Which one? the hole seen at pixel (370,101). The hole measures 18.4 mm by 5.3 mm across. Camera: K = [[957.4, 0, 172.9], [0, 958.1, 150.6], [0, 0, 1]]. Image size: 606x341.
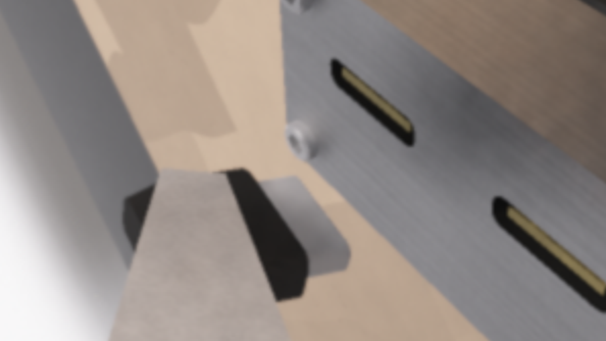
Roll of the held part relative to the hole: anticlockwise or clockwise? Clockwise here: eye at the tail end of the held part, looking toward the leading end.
Anticlockwise
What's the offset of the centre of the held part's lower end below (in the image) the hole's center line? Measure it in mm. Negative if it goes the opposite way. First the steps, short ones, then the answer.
Leading end at (319, 221), hole at (370, 101)
Gap along the axis ≈ 11.5 mm
Pushed straight in, it lands at (384, 184)
Its miss has a component of 80.1 px toward the bottom of the picture
Scale that way ≈ 7.13 px/mm
Offset = 80.1 / 7.13 = 11.2 mm
Answer: 11.2
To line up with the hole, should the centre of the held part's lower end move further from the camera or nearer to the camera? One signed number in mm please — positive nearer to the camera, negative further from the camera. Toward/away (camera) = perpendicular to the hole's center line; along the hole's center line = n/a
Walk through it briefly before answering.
Leading end at (319, 221), hole at (370, 101)
Gap along the axis ≈ 11.5 mm
Pushed straight in, it lands at (384, 184)
Its miss has a component of 29.0 px further from the camera
Scale that way ≈ 3.27 px/mm
Offset = 29.0 / 3.27 = 8.9 mm
Answer: 8.9
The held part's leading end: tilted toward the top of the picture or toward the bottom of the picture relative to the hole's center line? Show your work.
Leading end at (319, 221)
10 mm back along its center line: (255, 232)
If it were straight, that would be at (260, 253)
The difference has a component of 21.6 px toward the top of the picture
At about 7.28 px/mm, that's 21.6 / 7.28 = 3.0 mm
Its tail end leans asin(3.0 / 10) = 17° that way, so its leading end points toward the bottom of the picture
Answer: Down
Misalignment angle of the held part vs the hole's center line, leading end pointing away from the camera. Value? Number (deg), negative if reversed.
6
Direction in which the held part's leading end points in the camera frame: [0.93, -0.13, 0.33]
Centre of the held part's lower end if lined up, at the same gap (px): (301, 137)
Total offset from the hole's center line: 14.3 mm
